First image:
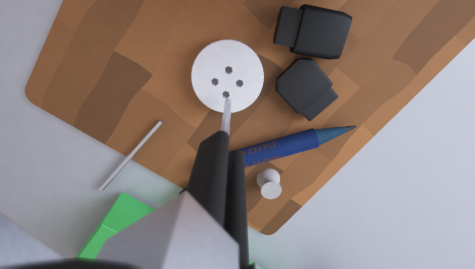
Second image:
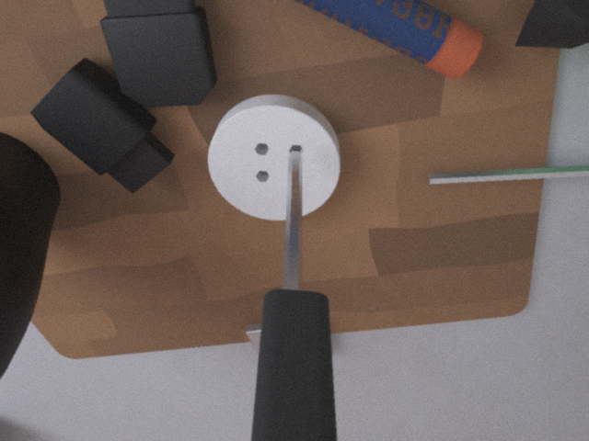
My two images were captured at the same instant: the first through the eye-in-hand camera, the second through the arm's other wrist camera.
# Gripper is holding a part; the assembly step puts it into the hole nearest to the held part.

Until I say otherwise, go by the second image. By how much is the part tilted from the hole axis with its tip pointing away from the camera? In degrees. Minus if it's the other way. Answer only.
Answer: 0
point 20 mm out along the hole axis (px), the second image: [293, 181]
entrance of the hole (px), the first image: [225, 94]
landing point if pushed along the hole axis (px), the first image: [228, 97]
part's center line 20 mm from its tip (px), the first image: [227, 111]

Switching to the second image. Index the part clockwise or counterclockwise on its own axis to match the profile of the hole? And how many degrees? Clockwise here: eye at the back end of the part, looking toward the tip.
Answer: 4° counterclockwise

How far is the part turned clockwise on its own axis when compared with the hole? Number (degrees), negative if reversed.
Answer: 4
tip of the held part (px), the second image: [295, 155]
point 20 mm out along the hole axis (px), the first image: [225, 103]
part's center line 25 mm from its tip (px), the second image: [294, 198]
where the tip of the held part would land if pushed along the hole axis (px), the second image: [296, 144]
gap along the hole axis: 0.0082 m
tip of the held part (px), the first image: [228, 101]
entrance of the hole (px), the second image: [296, 151]
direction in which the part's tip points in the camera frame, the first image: [0.00, -0.41, 0.91]
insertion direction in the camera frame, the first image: [-0.03, -0.40, 0.92]

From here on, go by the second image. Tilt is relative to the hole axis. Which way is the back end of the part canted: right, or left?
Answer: It's canted right.

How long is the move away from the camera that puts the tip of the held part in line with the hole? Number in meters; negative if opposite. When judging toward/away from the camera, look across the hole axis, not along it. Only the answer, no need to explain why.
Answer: 0.0028

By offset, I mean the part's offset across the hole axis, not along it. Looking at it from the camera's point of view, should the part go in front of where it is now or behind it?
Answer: behind
